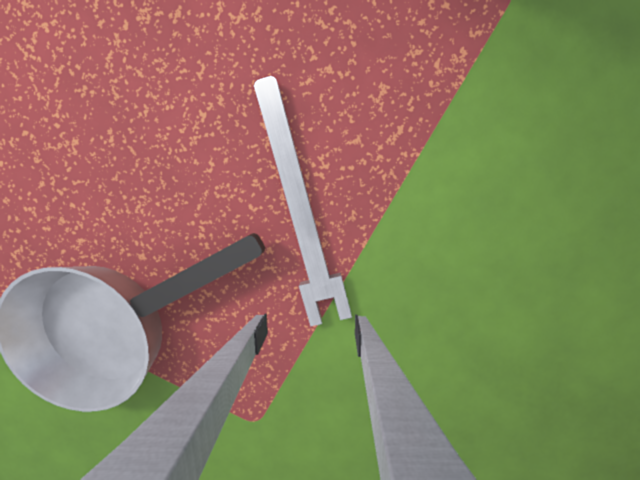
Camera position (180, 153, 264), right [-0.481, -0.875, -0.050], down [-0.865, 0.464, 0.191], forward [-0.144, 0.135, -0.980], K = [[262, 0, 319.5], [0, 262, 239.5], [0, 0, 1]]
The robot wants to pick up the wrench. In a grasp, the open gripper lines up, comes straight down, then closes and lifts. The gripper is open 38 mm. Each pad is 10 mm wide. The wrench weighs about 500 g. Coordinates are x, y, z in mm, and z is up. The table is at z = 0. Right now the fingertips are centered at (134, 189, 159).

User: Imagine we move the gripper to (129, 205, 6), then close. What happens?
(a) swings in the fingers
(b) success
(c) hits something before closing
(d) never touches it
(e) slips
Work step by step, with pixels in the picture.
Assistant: Open fingertips: (293, 259) and (330, 259)
Their height above the table: 6 mm
Way in: clear.
The fingers overlap it by 5 mm from their tips.
Width at the pads: 22 mm
Once gripped, the pads press on it about 10° from head-on.
Weight: about 500 g
Center of mass: (303, 220), 40 mm horizontally from the middle of where it's gripped
That's more twist than the pads can resist.
Answer: a
